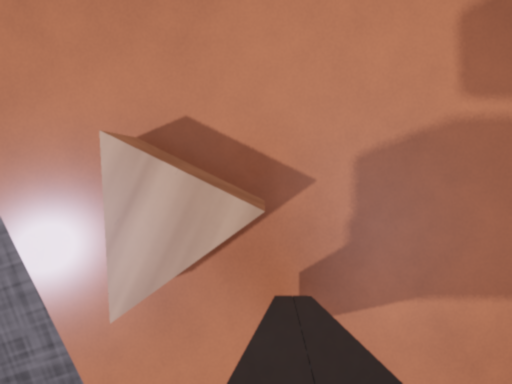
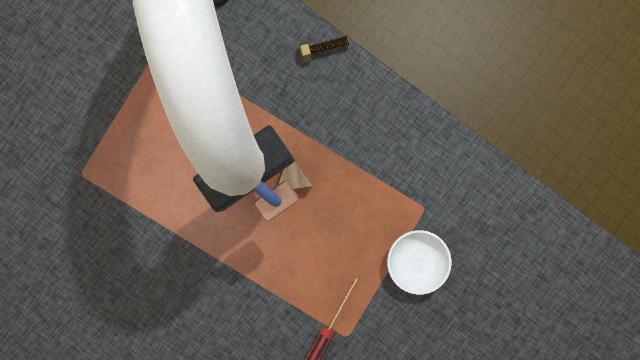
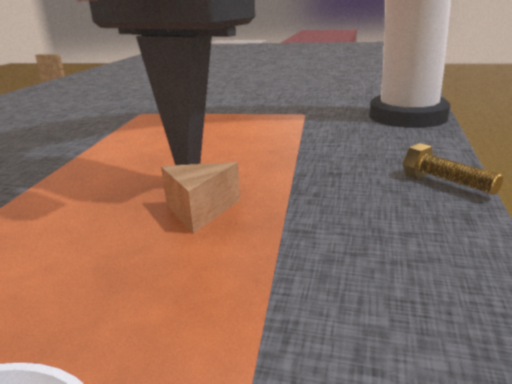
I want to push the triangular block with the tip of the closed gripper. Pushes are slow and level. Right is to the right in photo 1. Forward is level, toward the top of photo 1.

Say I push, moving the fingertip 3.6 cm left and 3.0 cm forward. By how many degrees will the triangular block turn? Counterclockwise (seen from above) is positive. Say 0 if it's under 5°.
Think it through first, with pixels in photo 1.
The push goes from (292, 318) to (183, 228).
In photo 1, it goes mostly left.
The center of mass is at (170, 215).
The push's line passes through the center of mass.
Pushing left, through the center of mass, slides it with almost no turn.
Answer: 0

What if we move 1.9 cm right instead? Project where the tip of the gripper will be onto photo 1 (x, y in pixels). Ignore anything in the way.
(350, 318)

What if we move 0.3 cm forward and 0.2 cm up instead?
(294, 311)

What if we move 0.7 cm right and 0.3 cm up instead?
(315, 321)

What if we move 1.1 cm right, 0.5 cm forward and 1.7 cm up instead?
(333, 324)
